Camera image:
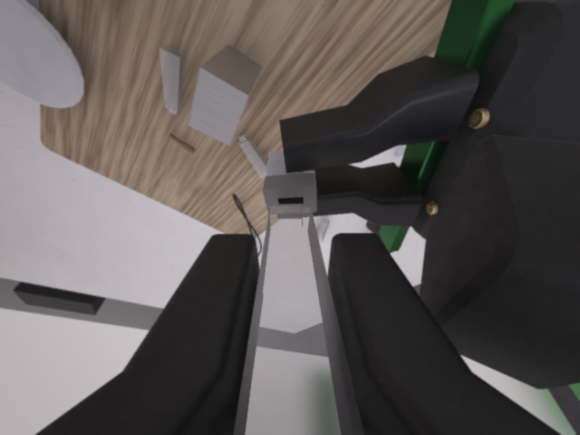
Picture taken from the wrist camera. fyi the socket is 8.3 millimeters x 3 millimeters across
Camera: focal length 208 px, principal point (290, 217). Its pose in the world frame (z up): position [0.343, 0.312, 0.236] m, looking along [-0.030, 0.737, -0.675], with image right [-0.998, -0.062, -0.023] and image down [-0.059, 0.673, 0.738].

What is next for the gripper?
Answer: Swing the held part's rear end 2.6° to the left and 2.1° further from the camera, pivoting on its tip. Roll it 8.6° anticlockwise, as seen from its rear end. Then slide it straight in.
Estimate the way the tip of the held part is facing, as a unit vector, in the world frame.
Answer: [0.04, 0.07, -1.00]
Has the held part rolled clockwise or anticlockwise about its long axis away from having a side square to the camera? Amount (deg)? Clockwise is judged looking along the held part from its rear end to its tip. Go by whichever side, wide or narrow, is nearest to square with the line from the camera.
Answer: 3.8° clockwise
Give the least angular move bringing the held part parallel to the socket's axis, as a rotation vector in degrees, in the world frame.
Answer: [-2, 3, 0]
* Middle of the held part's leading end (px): (289, 206)
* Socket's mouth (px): (290, 201)
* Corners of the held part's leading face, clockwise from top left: (277, 203), (301, 204), (300, 208), (277, 208)
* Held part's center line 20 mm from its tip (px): (290, 259)
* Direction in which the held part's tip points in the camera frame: [-0.02, -0.69, 0.72]
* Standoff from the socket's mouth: 2.3 mm
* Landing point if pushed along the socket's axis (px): (289, 201)
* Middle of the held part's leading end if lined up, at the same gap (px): (290, 206)
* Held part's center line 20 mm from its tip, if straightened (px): (287, 260)
